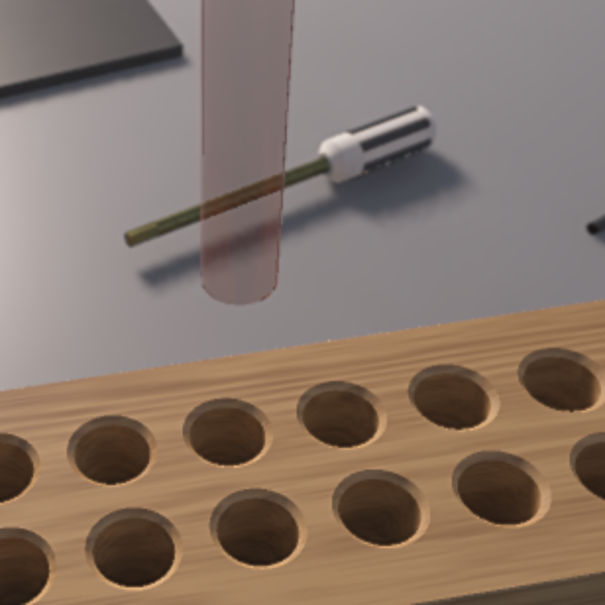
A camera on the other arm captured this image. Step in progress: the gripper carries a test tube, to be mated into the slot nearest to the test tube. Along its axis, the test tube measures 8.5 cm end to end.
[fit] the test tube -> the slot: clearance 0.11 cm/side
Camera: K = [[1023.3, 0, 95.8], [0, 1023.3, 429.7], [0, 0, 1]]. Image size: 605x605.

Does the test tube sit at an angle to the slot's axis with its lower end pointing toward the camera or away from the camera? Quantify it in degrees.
8.7° toward
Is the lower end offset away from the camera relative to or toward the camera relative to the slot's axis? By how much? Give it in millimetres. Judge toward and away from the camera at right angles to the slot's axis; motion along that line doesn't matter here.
1 mm toward
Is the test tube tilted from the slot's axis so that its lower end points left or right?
right
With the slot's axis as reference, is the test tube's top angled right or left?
left
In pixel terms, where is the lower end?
(239, 285)
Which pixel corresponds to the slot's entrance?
(227, 431)
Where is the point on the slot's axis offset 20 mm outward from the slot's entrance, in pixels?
(233, 356)
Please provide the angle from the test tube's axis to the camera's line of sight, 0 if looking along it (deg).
56.5
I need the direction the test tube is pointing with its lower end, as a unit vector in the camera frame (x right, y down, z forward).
[0.07, 0.75, 0.66]
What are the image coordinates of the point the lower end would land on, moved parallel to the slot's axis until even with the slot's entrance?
(226, 435)
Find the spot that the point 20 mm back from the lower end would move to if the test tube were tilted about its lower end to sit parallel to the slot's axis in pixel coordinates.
(247, 180)
